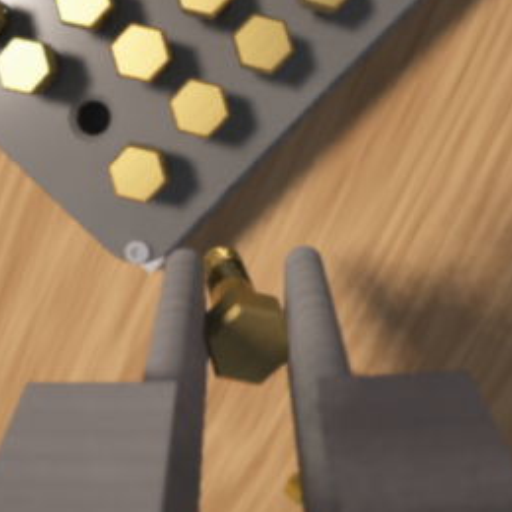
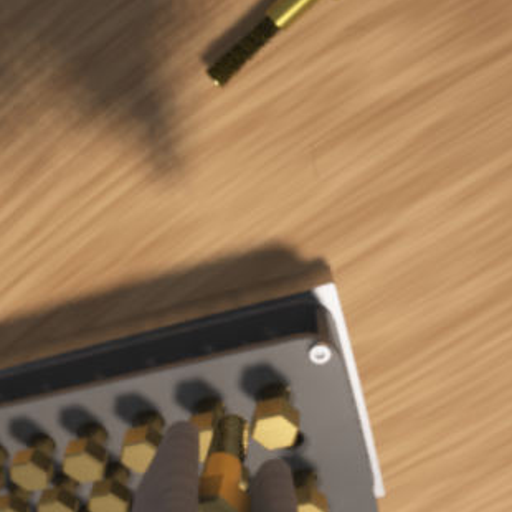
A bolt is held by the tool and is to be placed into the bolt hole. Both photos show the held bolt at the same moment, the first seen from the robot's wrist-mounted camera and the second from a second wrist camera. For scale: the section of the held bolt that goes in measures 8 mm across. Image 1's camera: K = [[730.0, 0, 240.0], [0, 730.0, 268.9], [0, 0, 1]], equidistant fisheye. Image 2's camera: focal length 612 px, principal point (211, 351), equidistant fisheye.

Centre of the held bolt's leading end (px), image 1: (222, 264)
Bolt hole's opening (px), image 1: (92, 118)
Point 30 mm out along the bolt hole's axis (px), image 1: (63, 119)
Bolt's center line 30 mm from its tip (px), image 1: (244, 332)
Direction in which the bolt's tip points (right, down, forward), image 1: [-0.14, -0.35, 0.93]
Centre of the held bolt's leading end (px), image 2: (232, 428)
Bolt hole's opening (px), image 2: (290, 442)
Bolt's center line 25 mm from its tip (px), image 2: (216, 493)
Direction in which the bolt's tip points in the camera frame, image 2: [0.14, -0.38, 0.92]
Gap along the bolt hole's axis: 41 mm
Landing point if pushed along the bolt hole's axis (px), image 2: (241, 330)
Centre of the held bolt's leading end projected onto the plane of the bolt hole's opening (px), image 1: (226, 230)

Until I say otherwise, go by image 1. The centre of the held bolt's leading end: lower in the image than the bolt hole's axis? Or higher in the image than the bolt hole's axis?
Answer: Lower

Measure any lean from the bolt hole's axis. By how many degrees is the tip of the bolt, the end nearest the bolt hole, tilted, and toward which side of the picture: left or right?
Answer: 8.0° to the left

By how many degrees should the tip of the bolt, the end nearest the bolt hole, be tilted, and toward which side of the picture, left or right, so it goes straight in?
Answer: 8.0° to the right

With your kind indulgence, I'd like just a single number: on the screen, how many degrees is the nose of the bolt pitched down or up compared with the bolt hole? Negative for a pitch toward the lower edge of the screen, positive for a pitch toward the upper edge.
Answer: +8.5°

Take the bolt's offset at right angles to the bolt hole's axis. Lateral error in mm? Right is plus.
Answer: 33 mm

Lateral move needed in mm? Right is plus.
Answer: -33 mm
